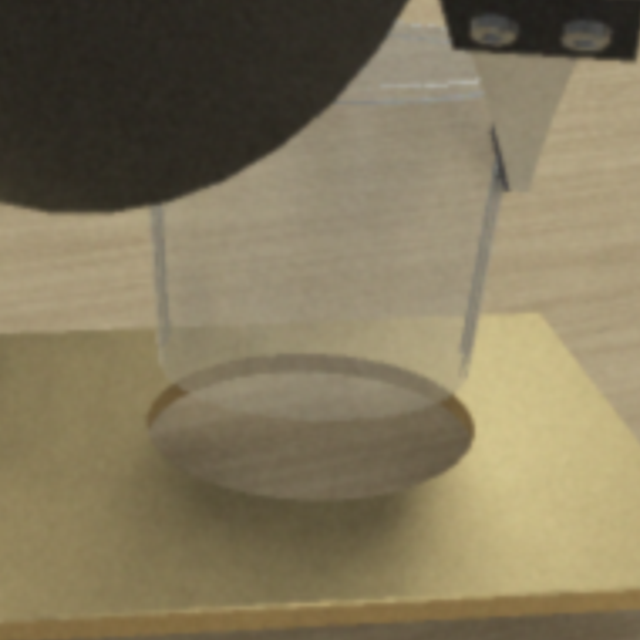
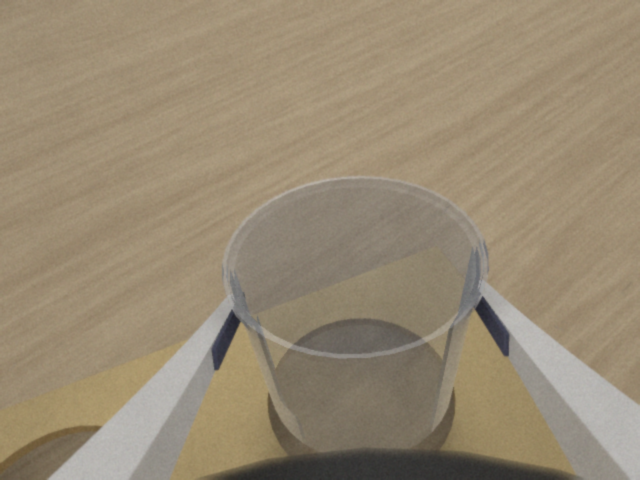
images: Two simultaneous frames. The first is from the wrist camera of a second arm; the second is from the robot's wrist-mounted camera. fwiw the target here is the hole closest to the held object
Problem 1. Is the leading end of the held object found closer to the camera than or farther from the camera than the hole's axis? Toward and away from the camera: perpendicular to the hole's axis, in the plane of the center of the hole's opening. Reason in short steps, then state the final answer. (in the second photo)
The second photo: bottom at (359, 374), hole at (359, 392)
The first photo: bottom at (312, 358), hole at (309, 419)
Let g be the gap along the axis, d the offset away from the second photo's camera, and s the offset to the right in the second photo
s ≈ 0.4 mm
In the second photo it looks 5.1 mm out along the axis: 0.51 g + 0.86 d = 5.1
In the first photo it looks 10.4 mm out along the axis: 0.9 g + 0.43 d - 0.1 s = 10.4
Solving: g = 12.2 mm, d = -1.3 mm
Final answer: closer
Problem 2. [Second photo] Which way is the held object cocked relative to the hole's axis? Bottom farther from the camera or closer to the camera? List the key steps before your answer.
If it were straight, the held object would be seen about 32° from end-on
It's seen about 35° from end-on
Its top leans 35 - 32 = 3° farther from the camera, so its bottom points closer to the camera
Final answer: closer
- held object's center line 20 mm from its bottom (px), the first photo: (319, 242)
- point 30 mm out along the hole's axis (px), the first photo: (317, 254)
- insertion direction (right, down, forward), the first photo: [0.01, 0.81, 0.58]
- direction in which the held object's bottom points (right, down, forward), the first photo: [-0.01, 0.84, 0.55]
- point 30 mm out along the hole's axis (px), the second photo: (355, 334)
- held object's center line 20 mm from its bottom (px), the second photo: (357, 330)
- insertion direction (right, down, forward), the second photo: [0.09, 0.72, 0.69]
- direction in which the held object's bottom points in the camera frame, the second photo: [0.08, 0.75, 0.66]
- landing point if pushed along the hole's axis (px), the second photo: (361, 395)
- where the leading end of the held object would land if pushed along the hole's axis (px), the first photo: (309, 422)
